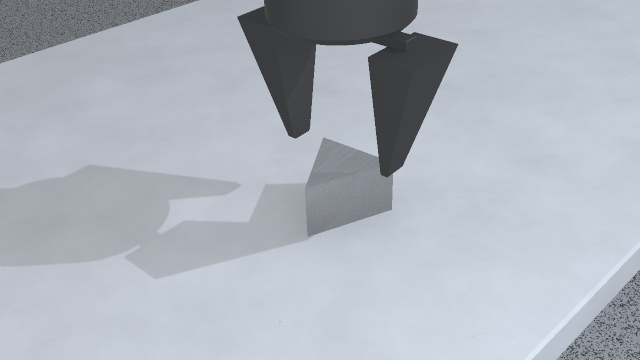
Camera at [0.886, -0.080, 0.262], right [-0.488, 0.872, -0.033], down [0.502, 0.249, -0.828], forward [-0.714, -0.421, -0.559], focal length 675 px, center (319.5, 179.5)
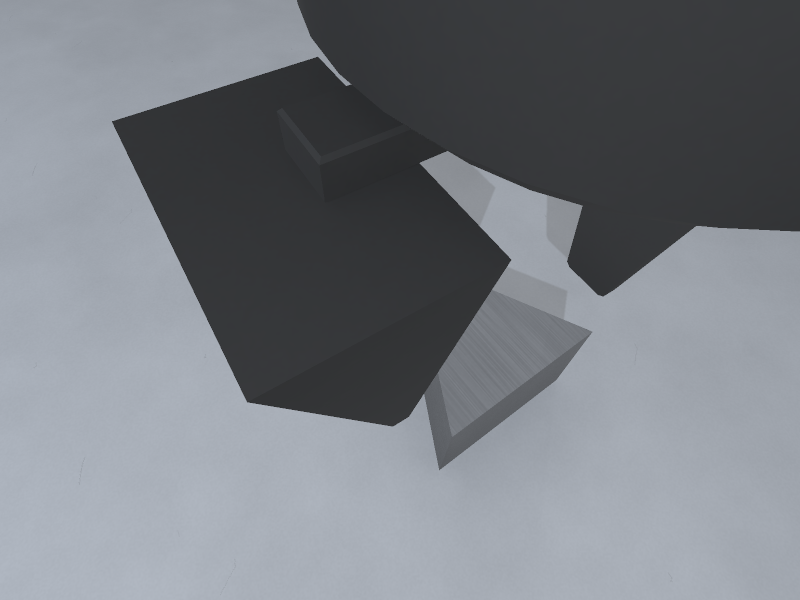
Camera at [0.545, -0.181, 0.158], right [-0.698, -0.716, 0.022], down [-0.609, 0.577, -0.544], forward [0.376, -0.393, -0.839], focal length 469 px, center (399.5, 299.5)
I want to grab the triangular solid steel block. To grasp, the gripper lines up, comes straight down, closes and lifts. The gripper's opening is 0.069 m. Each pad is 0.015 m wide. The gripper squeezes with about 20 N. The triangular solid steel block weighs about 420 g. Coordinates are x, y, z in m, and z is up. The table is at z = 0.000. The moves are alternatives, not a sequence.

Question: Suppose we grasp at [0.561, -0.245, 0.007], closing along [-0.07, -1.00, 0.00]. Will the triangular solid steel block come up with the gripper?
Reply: Yes.

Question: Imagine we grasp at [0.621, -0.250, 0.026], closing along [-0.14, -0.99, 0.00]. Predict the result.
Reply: The fingers miss it, and close on air.
